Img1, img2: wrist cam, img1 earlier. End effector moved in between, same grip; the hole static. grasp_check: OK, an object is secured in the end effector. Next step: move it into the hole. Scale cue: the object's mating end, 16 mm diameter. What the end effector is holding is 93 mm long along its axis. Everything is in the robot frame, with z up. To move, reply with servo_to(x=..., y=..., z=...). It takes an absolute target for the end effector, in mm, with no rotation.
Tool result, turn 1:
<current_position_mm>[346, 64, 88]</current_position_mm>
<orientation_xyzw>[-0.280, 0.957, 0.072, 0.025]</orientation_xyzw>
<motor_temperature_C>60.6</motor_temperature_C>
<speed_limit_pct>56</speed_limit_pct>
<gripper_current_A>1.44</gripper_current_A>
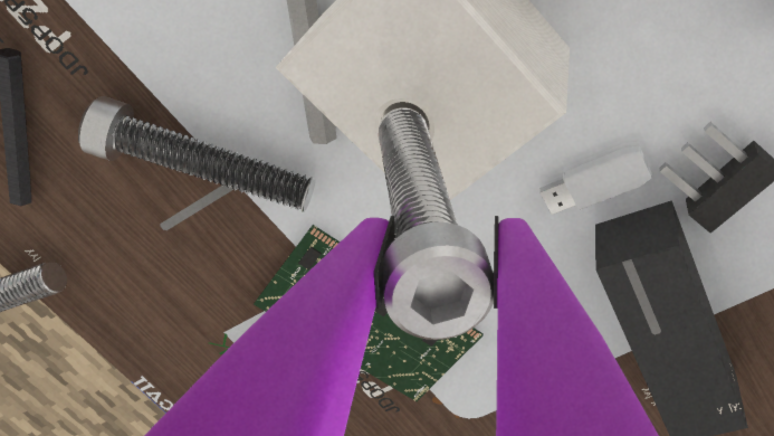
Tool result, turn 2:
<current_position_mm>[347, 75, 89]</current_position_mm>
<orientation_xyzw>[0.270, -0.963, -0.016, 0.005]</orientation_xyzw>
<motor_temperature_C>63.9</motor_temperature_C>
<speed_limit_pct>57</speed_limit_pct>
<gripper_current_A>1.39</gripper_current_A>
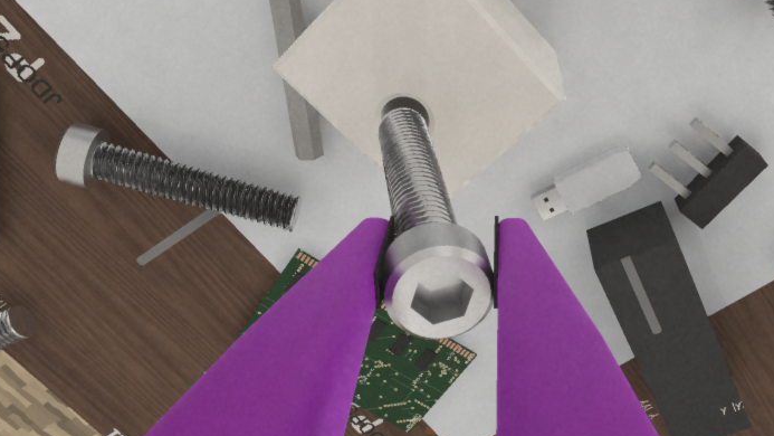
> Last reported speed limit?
57%
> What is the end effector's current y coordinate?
75
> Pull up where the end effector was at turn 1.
[346, 64, 88]
